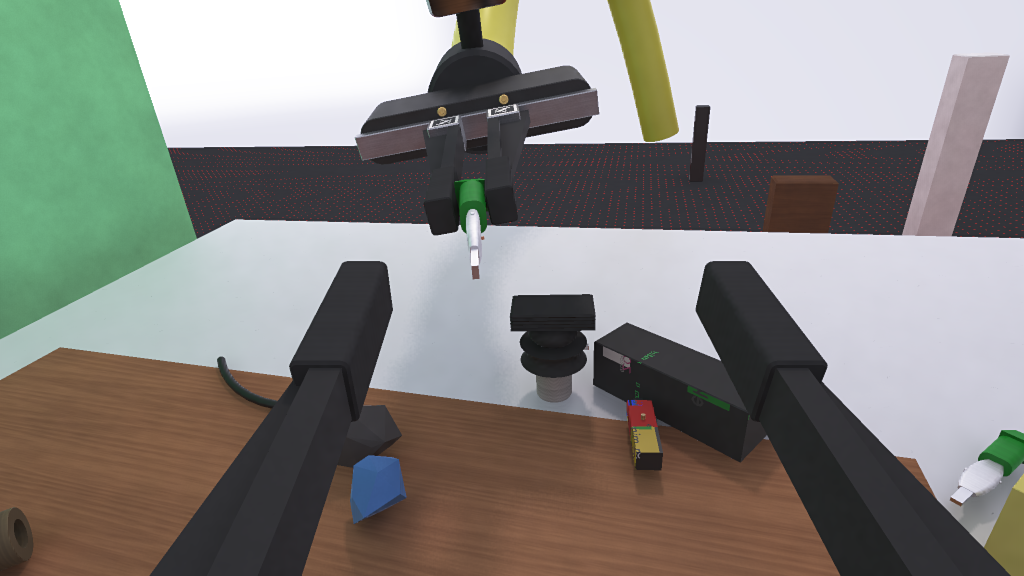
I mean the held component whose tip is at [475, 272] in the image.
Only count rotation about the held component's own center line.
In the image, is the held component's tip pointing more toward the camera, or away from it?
toward

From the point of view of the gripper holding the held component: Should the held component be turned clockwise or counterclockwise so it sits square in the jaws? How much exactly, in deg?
8° clockwise
